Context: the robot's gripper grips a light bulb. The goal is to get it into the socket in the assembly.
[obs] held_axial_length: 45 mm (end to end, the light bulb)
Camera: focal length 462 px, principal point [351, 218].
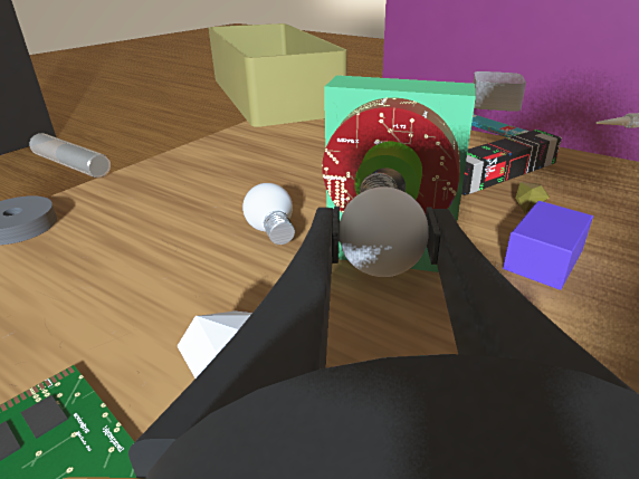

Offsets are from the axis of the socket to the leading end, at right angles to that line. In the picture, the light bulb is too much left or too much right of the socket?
Too much left

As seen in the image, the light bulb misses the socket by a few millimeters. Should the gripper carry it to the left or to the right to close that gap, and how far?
To the right, 2 mm

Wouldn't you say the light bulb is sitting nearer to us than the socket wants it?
Yes

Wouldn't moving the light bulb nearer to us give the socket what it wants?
No

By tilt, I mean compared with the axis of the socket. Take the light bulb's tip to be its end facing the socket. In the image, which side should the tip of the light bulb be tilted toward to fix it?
Right

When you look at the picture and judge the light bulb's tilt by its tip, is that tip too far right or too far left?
The tip is too far left.

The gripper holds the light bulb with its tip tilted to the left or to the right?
The tip is tilted to the left.

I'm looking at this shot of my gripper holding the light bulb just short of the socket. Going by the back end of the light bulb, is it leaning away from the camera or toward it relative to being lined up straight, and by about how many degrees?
Toward the camera, 4°
